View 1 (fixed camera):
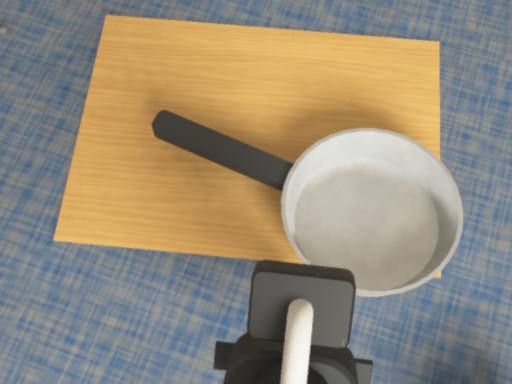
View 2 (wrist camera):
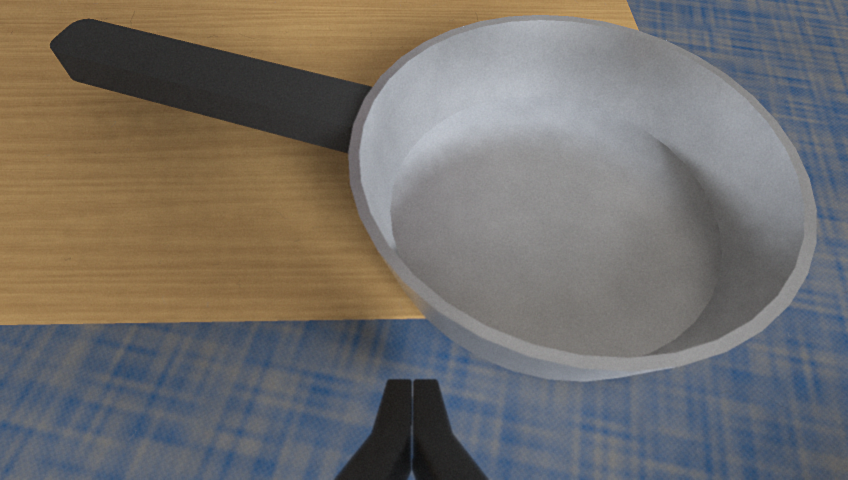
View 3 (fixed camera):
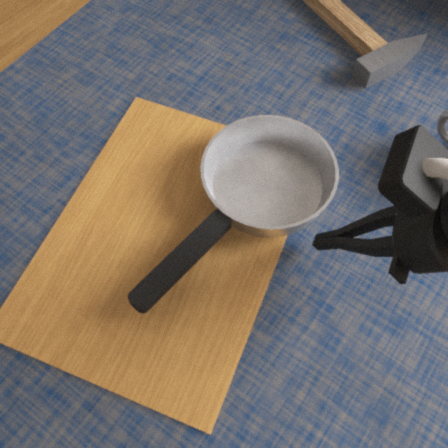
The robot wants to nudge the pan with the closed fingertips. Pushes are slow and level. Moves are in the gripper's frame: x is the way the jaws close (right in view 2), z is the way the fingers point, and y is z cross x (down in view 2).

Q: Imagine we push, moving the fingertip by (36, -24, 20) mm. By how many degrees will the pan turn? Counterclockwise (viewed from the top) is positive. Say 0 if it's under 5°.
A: 12

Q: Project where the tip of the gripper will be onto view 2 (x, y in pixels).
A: (527, 297)
